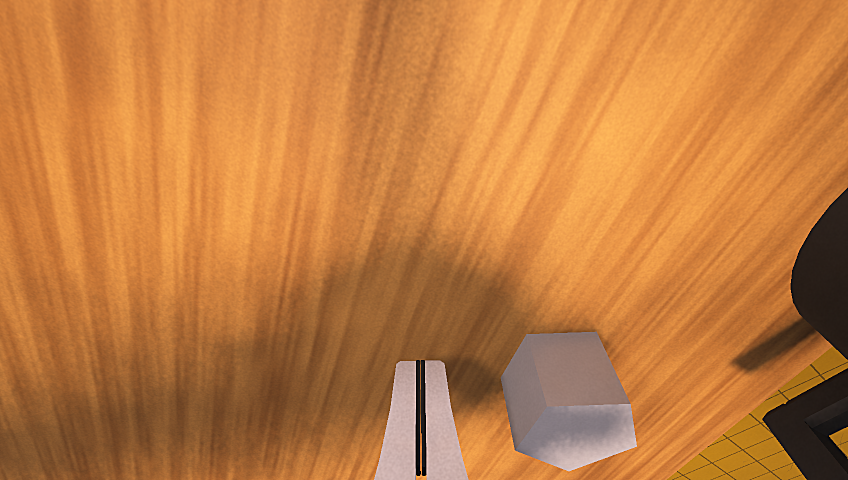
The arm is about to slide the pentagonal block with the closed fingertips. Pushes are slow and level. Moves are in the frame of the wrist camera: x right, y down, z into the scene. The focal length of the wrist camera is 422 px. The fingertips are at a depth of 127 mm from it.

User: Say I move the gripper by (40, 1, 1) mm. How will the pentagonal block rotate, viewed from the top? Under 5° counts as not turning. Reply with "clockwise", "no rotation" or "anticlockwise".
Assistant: clockwise
